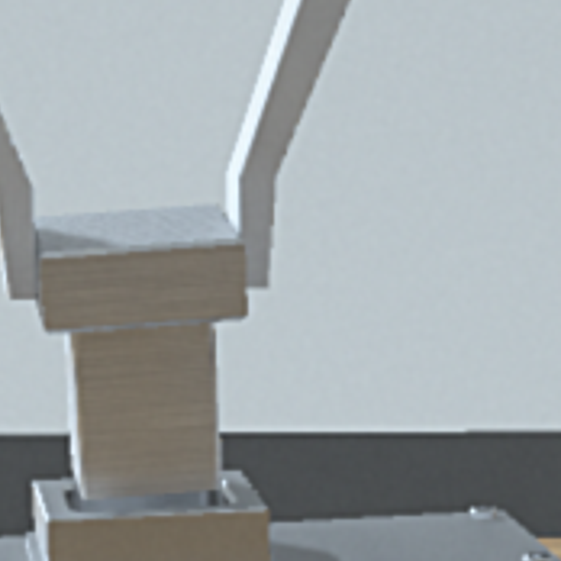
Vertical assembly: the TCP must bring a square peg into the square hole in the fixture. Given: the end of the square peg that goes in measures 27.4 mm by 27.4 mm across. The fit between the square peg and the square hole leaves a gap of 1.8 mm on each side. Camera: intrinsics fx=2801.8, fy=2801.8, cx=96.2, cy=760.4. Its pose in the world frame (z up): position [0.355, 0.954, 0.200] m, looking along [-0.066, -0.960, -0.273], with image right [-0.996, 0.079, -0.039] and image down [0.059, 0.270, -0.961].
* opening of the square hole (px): (146, 493)
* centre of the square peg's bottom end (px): (145, 476)
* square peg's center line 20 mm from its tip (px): (140, 377)
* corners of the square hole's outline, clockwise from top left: (63, 484), (215, 476), (234, 503), (74, 512)
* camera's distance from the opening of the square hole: 55.7 cm
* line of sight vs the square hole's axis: 80 degrees
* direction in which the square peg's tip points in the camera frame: [0.06, 0.93, 0.36]
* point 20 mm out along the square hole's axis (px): (143, 393)
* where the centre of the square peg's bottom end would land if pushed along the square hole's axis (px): (146, 492)
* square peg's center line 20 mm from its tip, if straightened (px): (142, 375)
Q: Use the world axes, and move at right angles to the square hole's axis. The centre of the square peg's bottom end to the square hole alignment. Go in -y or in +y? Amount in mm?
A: Hard to tell from this view: somewhere between 0 mm and 13 mm +y. A closer look or another angle would help.
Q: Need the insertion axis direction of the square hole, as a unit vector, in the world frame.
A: [0.00, 0.00, -1.00]
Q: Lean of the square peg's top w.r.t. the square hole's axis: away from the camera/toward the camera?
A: toward
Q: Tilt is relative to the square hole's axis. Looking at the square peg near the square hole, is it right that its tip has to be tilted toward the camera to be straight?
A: Yes
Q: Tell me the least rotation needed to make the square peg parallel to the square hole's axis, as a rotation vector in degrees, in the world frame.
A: [5, -2, 0]
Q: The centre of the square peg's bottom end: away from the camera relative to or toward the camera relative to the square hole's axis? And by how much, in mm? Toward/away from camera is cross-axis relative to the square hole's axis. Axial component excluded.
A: Can't tell exactly from this view: somewhere between 2 mm toward and 13 mm away. A closer look or another angle would help.
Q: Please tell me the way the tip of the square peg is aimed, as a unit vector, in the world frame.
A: [-0.03, -0.09, -1.00]
